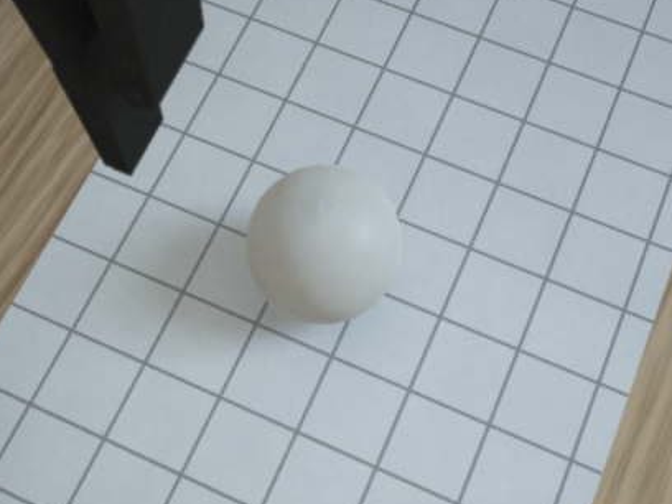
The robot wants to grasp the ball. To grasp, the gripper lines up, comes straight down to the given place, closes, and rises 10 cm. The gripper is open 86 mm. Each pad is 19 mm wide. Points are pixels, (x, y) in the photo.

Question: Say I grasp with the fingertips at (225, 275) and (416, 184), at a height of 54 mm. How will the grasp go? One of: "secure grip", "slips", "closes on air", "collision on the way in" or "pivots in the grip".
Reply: slips
